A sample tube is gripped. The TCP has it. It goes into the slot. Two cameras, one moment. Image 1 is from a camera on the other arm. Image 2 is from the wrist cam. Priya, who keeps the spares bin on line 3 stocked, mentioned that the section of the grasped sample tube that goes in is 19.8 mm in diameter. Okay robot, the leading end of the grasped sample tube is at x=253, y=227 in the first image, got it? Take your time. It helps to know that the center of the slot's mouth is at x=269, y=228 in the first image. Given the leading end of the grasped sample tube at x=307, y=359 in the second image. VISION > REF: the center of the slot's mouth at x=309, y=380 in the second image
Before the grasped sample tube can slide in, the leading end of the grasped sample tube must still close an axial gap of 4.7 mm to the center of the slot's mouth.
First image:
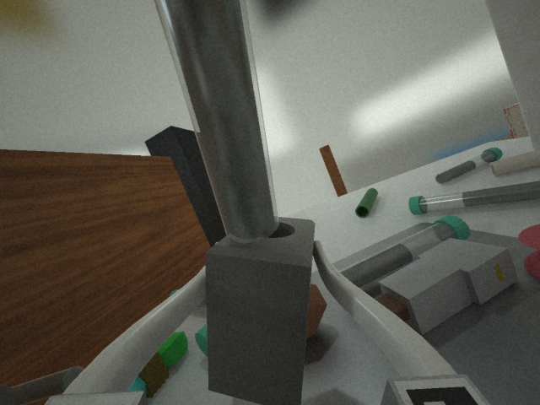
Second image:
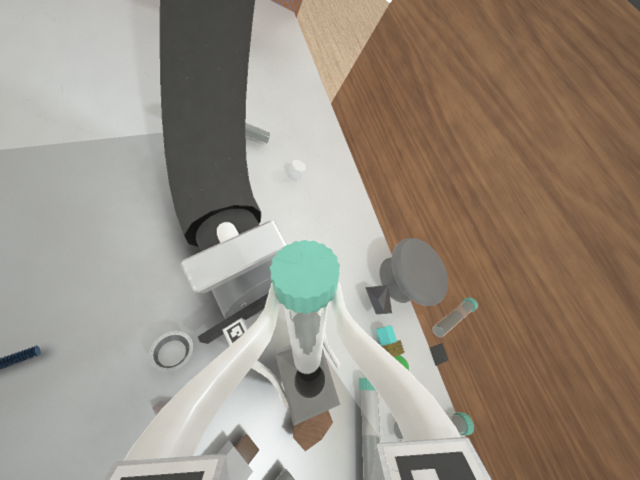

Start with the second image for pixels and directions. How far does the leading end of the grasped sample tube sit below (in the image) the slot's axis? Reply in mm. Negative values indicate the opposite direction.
-15
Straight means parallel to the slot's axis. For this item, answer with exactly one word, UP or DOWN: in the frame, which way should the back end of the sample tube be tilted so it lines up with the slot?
DOWN
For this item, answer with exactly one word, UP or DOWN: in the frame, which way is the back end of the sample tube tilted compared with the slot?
UP
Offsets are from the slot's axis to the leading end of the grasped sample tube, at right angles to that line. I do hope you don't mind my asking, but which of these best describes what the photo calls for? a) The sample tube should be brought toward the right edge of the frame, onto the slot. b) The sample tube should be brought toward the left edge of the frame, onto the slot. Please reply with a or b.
a
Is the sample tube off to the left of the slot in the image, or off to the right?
It's off to the left.
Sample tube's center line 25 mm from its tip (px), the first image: x=238, y=163
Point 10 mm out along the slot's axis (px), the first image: x=270, y=206
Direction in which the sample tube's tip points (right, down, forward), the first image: [0.12, 0.87, 0.47]
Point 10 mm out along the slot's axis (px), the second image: x=309, y=383
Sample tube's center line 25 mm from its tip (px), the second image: x=307, y=349
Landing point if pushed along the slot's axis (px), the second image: x=307, y=358
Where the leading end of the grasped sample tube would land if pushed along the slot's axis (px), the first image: x=252, y=239
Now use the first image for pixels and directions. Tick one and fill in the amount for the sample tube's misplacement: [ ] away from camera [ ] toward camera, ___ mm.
Toward camera, 13 mm
